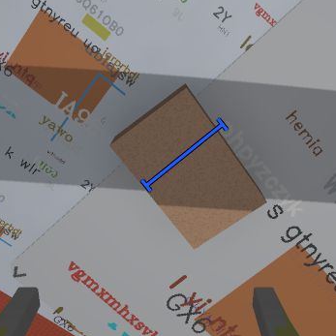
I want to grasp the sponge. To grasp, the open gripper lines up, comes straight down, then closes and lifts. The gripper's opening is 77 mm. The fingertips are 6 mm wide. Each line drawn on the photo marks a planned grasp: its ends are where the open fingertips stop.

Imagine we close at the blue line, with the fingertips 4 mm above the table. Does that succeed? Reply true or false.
true
